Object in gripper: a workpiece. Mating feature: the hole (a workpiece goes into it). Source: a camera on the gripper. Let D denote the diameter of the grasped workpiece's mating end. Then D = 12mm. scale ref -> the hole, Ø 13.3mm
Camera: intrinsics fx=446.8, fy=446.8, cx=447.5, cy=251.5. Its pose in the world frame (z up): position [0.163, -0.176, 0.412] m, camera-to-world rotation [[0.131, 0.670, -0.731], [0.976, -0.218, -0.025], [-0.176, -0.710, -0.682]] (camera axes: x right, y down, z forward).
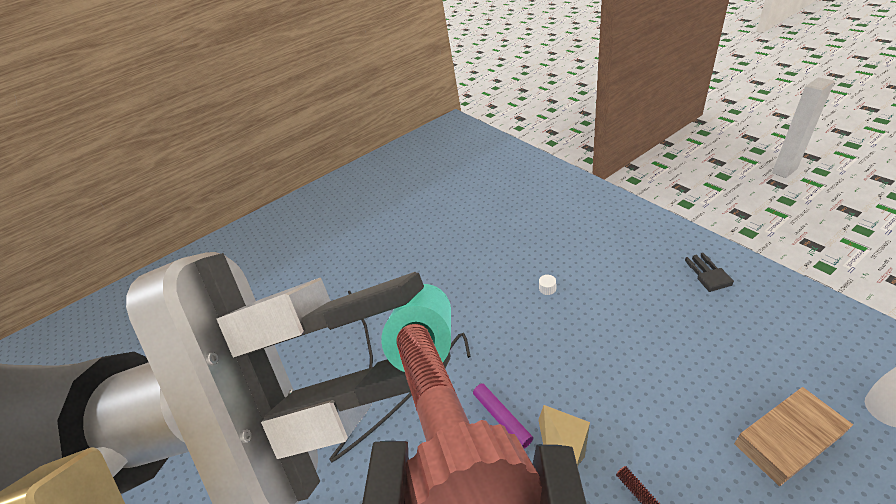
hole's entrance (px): (416, 340)
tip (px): (412, 338)
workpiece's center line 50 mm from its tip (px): (451, 440)
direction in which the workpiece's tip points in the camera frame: [-0.26, -0.32, 0.91]
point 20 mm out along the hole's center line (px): (411, 358)
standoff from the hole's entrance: 2 mm
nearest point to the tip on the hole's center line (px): (415, 341)

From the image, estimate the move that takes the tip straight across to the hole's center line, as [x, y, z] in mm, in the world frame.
[0.9, 0.8, -1.1]

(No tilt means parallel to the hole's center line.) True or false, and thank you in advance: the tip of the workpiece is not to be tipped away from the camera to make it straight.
False

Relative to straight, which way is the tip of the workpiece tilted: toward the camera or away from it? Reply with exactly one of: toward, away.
toward

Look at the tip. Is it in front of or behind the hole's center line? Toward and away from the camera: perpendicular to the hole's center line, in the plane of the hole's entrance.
in front

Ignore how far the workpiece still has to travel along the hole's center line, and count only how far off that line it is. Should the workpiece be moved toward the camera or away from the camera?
away from the camera

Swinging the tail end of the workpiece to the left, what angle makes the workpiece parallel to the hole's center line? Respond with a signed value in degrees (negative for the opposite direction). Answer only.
19

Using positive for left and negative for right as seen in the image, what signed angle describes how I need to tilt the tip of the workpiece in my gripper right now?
-19°

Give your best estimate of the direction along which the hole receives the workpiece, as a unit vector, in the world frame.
[-0.79, 0.00, -0.62]
